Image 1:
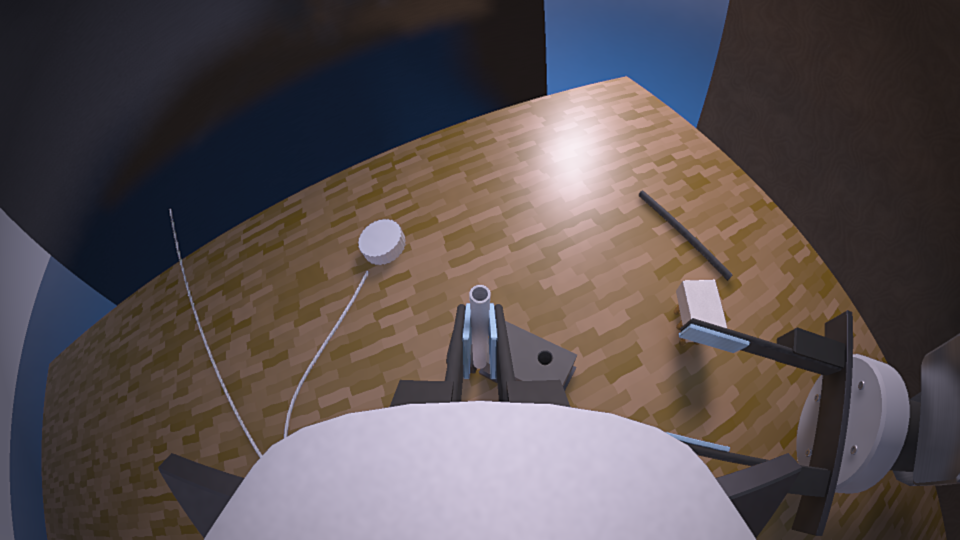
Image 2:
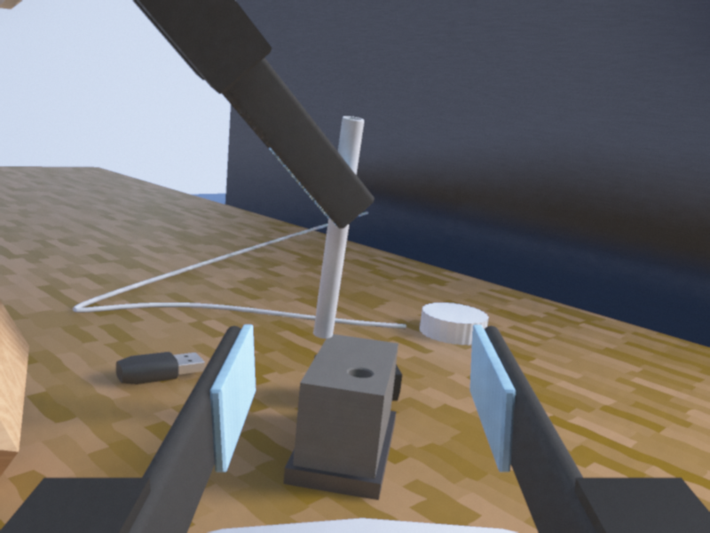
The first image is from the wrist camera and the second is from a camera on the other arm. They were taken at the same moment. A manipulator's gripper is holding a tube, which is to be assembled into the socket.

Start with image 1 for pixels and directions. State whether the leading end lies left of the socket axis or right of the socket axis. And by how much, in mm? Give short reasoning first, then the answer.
Leading end at [480, 362], socket at [545, 358]
Gap along the axis ≈ 0.6 mm
Pushed straight in, it lands at [480, 362]
Its miss has a component of 65.0 px left
Scale that way ≈ 1.8 px/mm
Offset = 65.0 / 1.8 = 36.1 mm
Answer: Left, 36.1 mm
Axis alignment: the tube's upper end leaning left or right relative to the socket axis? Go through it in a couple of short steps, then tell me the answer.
Leading end at [480, 362]
50 mm back along its center line: [480, 329]
If it were straight, that would be at [464, 329]
The difference has a component of 14.9 px right
At about 2.31 px/mm, that's 14.9 / 2.31 = 6.5 mm
Its upper end leans asin(6.5 / 50) = 7° that way, so its leading end points left
Answer: Right
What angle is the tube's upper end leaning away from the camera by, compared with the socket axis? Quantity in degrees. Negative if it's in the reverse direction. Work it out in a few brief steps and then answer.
If it were straight, the tube would be seen about 18° from end-on
It's seen about 17° from end-on
Its upper end leans 18 - 17 = 1° toward the camera, so its leading end points away from the camera
Answer: -1
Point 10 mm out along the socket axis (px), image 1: [545, 352]
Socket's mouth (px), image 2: [360, 372]
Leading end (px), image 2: [322, 333]
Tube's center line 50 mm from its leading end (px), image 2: [340, 209]
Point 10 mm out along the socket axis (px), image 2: [363, 344]
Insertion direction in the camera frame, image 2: [-0.10, 0.97, 0.22]
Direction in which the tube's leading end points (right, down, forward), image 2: [-0.15, 0.93, 0.34]
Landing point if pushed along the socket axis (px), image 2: [322, 335]
